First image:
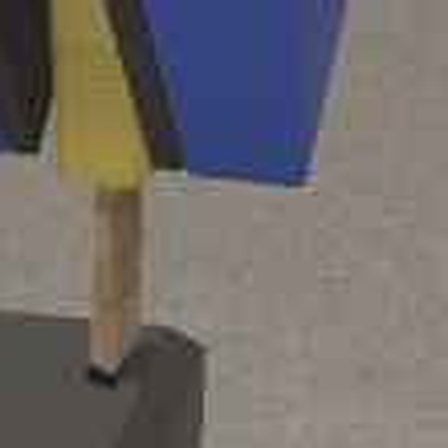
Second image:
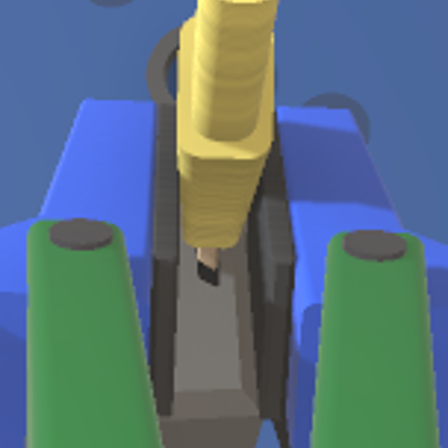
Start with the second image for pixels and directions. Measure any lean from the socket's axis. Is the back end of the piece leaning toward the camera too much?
Yes

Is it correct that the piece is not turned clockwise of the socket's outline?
No

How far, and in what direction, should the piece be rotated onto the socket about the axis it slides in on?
5 degrees counterclockwise

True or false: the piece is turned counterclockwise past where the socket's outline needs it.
False

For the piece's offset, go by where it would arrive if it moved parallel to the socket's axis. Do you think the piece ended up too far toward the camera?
No
